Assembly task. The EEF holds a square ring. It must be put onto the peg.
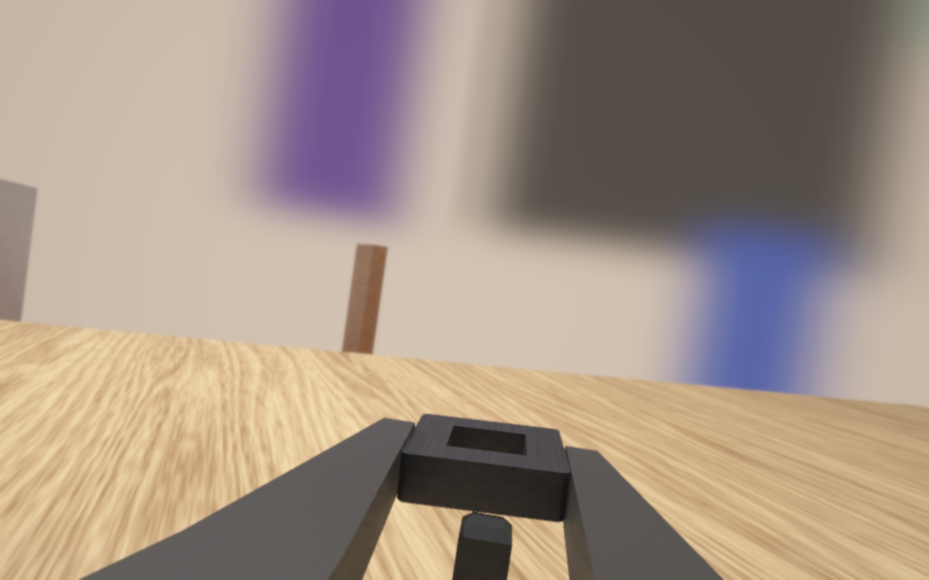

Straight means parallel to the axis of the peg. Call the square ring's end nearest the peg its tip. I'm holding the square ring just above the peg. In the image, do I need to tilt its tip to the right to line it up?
No

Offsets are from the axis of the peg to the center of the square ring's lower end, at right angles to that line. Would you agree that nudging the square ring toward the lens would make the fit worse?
Yes

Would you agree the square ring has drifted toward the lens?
Yes

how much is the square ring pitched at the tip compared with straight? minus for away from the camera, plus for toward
-2°

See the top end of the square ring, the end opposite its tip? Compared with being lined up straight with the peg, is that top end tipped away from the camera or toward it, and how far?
Toward the camera, 2 degrees.

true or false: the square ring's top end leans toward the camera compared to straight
true

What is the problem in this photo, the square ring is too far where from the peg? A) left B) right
A

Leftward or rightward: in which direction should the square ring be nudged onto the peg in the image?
Rightward

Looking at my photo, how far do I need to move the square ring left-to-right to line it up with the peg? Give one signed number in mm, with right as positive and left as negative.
+1.8 mm
